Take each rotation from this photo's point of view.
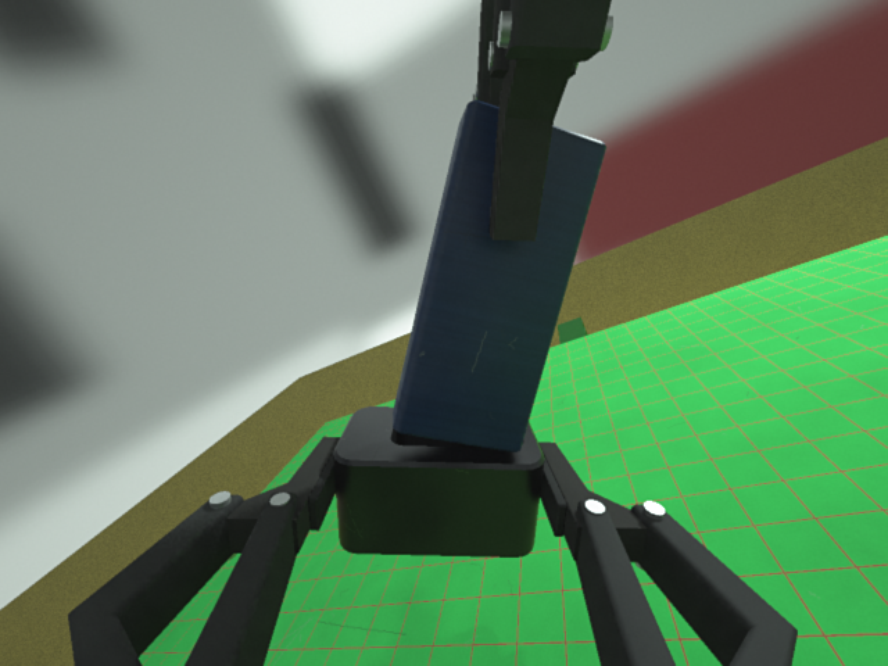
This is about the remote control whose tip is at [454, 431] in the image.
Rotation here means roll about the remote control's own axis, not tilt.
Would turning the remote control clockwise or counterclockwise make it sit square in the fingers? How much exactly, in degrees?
Clockwise, 4°

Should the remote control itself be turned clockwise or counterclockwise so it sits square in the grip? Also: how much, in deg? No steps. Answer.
Clockwise, 4°
